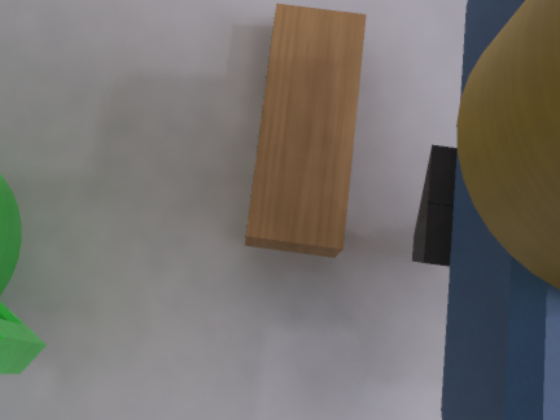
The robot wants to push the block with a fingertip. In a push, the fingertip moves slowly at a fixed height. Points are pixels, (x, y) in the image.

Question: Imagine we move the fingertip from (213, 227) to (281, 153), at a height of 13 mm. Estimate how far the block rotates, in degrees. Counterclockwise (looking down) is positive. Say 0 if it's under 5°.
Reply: 18
